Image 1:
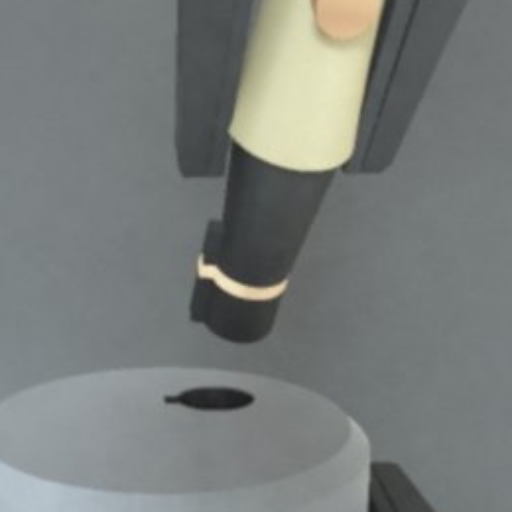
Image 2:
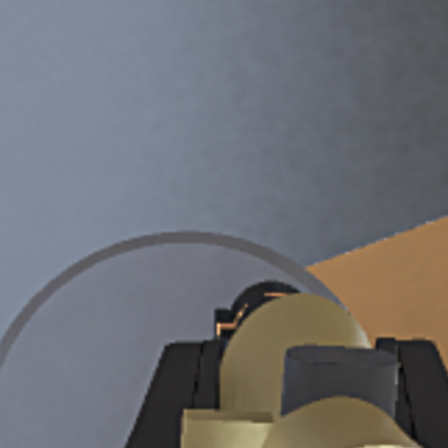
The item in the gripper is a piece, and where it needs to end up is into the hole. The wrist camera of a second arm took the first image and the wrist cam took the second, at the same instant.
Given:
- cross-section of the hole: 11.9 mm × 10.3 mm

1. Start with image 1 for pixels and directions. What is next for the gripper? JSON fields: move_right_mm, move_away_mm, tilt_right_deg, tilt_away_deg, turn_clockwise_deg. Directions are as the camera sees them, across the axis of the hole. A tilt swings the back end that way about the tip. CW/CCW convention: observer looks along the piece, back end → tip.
{"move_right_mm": -2.8, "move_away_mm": -3.8, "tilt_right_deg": -11, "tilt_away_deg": 26, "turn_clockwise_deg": -1}
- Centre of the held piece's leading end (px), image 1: (236, 320)
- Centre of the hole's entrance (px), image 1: (215, 398)
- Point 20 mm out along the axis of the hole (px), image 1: (215, 253)
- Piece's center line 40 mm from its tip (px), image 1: (311, 41)
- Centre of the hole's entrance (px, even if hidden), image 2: (244, 366)
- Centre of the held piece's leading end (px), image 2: (270, 321)
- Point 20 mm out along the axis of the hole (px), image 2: (236, 327)
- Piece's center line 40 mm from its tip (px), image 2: (310, 428)
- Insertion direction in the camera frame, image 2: [0.04, 0.35, 0.93]
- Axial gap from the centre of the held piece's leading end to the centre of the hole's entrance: 10.0 mm
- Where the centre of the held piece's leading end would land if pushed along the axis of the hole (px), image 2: (272, 341)
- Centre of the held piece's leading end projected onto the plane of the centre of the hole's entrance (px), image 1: (235, 390)

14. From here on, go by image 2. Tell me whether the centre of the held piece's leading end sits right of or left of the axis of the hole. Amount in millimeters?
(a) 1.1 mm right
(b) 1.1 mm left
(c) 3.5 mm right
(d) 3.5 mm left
c

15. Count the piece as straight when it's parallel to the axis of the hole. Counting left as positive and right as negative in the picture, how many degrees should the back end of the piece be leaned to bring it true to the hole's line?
6°
